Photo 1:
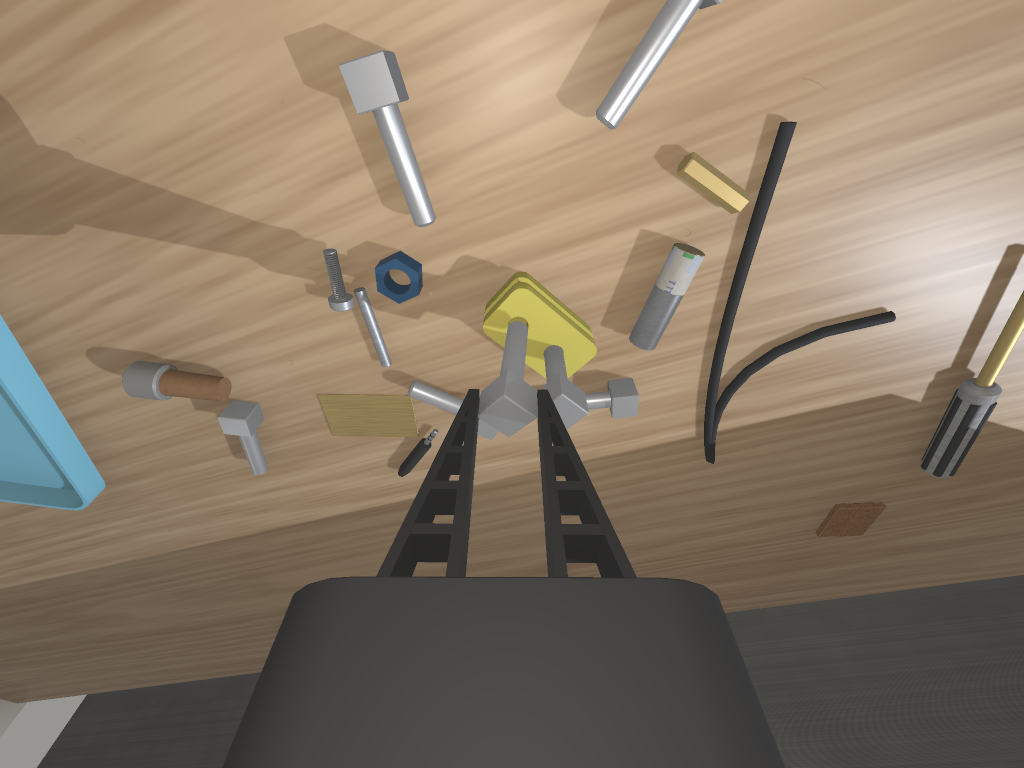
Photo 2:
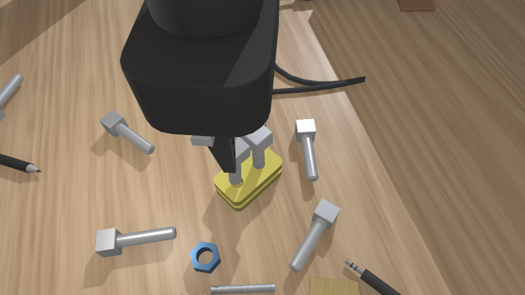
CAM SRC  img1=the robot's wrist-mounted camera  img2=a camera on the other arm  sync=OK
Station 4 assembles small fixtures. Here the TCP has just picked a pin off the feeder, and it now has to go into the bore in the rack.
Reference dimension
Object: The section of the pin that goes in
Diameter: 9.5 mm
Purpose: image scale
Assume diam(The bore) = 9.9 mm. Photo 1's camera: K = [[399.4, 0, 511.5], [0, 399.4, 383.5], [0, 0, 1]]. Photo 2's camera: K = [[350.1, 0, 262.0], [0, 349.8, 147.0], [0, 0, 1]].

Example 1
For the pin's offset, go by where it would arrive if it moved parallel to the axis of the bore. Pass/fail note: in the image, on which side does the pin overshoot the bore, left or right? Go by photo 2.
Left
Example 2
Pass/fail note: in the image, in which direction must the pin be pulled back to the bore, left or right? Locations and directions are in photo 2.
Right
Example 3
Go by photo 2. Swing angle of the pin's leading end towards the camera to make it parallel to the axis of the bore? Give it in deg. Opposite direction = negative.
+5
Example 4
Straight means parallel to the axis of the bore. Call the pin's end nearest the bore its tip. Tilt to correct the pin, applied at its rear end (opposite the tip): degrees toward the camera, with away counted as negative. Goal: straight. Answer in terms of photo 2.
-5°
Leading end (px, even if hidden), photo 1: [518, 328]
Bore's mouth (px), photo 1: [518, 326]
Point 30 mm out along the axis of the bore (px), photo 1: [518, 363]
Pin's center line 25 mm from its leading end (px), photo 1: [513, 362]
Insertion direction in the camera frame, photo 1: [0.01, -0.62, 0.78]
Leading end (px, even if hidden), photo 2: [235, 180]
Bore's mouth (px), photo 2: [237, 182]
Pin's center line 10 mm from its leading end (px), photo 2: [234, 174]
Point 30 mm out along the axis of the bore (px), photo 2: [233, 163]
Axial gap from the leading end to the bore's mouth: 4.2 mm
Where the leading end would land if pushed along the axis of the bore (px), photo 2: [235, 182]
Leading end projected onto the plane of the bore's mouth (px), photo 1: [517, 323]
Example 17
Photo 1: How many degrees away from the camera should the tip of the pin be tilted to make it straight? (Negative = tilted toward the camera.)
4°
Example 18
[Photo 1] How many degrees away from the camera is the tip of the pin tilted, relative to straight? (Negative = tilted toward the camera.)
-4°
